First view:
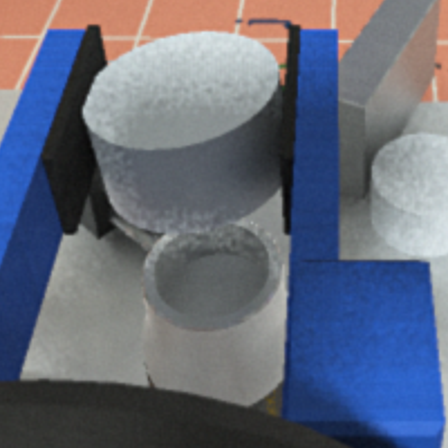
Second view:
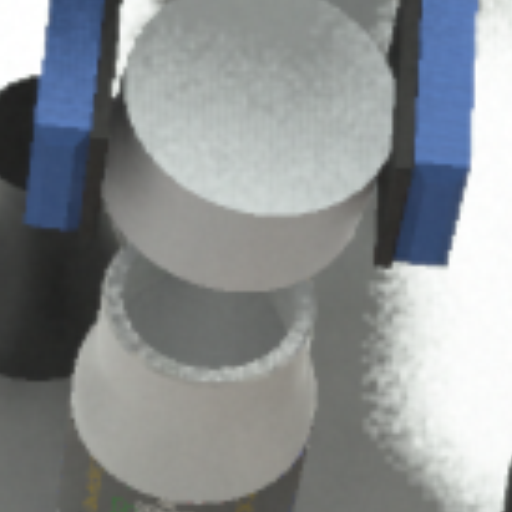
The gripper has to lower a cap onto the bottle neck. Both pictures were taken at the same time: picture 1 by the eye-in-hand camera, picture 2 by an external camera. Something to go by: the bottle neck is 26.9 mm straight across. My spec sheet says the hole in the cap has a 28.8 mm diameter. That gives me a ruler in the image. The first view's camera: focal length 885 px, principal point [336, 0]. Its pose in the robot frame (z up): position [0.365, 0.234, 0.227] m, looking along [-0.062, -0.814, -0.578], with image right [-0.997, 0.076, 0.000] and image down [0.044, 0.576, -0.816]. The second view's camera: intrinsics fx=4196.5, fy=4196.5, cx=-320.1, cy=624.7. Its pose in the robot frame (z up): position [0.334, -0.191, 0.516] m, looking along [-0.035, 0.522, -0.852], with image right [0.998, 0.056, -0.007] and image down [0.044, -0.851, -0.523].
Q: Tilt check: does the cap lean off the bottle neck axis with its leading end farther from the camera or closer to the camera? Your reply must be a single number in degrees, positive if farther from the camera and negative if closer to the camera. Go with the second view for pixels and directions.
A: 5
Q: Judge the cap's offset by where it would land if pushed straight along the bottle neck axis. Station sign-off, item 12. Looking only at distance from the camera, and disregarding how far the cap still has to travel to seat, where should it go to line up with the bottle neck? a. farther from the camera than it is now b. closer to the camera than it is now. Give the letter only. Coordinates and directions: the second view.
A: a
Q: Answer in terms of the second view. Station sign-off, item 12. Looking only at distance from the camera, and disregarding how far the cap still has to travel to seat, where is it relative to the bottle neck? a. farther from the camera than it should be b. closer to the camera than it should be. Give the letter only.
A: b
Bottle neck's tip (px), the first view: [212, 267]
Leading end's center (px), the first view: [201, 166]
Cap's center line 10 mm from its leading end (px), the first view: [190, 121]
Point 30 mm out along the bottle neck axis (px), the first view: [198, 155]
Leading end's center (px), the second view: [230, 176]
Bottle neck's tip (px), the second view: [209, 297]
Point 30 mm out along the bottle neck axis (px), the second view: [235, 149]
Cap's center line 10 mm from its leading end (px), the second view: [248, 132]
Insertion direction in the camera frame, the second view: [0.01, 0.52, 0.85]
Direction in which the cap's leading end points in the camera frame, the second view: [-0.09, 0.43, 0.90]
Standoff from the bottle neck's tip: 26.1 mm
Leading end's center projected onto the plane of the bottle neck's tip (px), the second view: [209, 304]
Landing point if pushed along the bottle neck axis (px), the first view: [213, 263]
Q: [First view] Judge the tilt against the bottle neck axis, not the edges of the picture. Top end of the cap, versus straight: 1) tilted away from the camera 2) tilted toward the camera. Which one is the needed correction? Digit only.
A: 2
